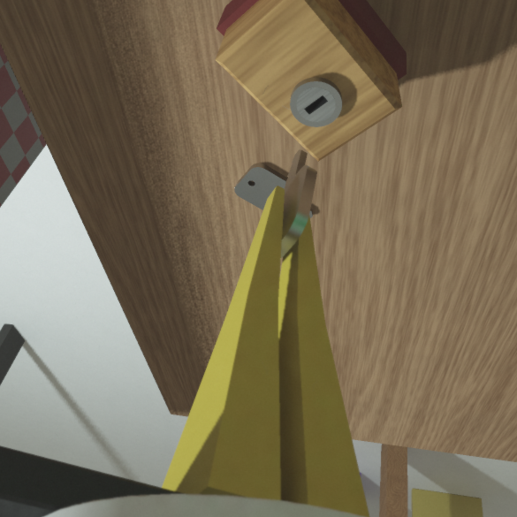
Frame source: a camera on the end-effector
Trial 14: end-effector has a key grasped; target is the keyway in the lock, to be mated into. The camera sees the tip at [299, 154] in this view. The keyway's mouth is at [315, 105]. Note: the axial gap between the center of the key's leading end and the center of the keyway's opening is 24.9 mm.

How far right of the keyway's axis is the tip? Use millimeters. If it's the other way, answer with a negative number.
-4.3
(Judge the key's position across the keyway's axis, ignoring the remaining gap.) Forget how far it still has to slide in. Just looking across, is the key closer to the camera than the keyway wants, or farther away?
farther away
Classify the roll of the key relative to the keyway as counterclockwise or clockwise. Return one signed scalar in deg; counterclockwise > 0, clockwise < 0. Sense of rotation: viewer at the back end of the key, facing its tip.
19
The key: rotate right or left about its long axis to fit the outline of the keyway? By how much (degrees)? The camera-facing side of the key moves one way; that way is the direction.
Right, 19°
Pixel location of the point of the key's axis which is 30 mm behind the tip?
[284, 216]
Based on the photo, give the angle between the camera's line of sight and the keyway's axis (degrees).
31°
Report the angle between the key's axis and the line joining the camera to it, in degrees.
37°
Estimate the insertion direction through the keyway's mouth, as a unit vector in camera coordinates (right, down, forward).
[0.06, -0.67, 0.74]
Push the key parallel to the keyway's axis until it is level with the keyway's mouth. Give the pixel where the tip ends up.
[303, 113]
